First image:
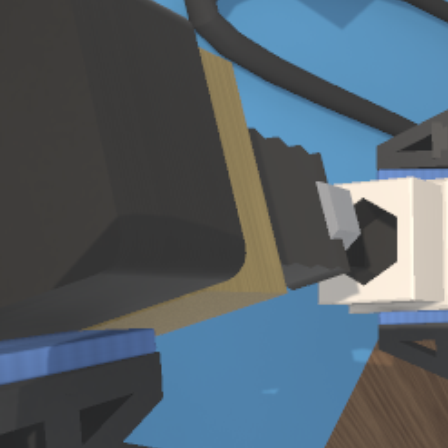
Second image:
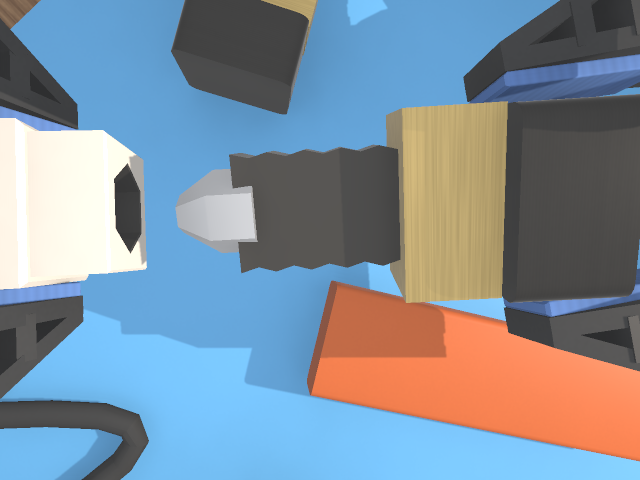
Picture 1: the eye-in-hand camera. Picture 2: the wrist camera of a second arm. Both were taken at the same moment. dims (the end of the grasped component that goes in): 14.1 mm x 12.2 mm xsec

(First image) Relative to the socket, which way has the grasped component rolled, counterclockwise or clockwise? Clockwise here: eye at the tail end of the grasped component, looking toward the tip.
Counterclockwise
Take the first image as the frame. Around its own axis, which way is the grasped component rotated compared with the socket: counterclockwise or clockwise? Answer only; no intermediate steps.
Counterclockwise
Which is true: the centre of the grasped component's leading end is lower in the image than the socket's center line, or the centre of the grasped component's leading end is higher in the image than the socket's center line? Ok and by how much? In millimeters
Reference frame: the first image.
Higher, 1.7 mm
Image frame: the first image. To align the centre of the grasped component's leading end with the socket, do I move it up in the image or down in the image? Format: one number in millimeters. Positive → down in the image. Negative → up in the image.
+1.7
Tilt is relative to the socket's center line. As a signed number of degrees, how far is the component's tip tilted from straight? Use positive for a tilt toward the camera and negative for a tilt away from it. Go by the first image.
-7°
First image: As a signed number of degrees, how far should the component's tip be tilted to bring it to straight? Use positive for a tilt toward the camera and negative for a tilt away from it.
+7°
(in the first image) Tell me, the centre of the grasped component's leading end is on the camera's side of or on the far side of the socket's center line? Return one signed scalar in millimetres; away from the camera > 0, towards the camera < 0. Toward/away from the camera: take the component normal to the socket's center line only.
-0.9
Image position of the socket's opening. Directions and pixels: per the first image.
[363, 241]
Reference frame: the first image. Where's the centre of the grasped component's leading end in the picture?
[338, 227]
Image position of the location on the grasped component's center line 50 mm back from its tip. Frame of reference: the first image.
[101, 180]
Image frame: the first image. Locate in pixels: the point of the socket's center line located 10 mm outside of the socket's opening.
[328, 236]
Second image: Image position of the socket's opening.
[129, 208]
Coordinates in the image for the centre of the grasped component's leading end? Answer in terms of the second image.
[182, 214]
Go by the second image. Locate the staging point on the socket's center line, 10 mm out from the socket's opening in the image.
[189, 206]
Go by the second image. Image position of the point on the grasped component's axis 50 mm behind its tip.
[482, 196]
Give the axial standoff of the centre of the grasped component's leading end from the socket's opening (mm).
8.9 mm
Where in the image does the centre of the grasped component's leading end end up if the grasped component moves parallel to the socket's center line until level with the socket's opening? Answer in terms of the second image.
[127, 216]
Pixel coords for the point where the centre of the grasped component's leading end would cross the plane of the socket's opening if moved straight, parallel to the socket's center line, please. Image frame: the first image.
[369, 232]
